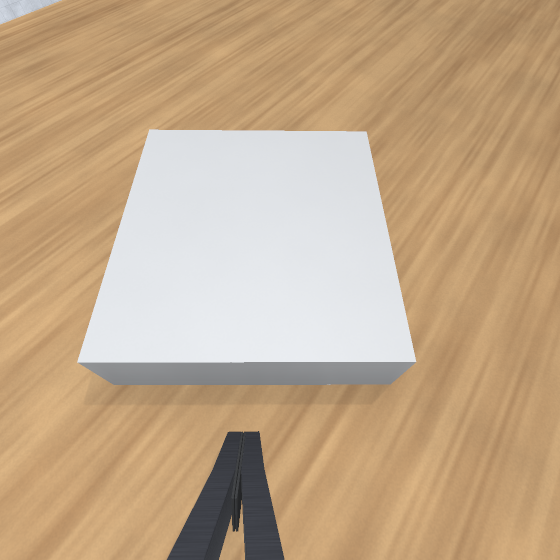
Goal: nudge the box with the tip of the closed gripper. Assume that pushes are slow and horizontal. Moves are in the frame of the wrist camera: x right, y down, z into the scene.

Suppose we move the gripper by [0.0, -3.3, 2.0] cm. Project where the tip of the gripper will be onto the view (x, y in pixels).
[249, 333]

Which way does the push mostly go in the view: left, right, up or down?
up

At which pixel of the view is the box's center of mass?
[255, 242]

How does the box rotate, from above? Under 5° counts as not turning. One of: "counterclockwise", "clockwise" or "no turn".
no turn
